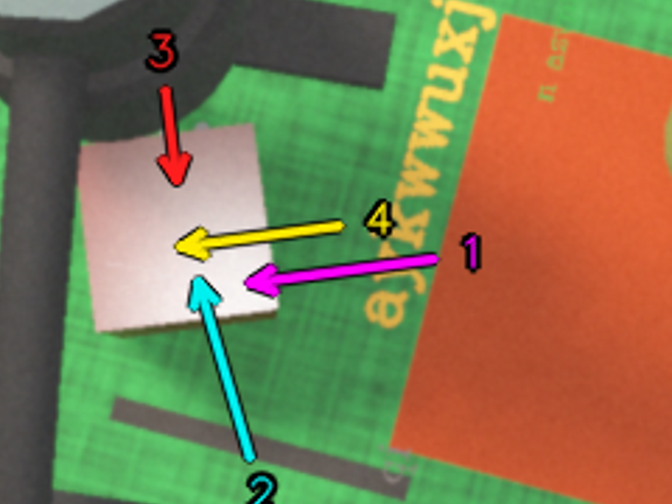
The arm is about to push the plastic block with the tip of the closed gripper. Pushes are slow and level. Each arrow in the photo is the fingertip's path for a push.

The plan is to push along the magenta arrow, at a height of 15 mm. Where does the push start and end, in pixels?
From [433, 259] to [251, 283]

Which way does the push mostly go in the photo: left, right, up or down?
left

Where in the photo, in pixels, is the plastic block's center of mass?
[182, 238]

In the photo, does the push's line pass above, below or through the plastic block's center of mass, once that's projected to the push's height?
Below it

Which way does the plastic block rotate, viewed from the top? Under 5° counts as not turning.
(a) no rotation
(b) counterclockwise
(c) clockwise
c
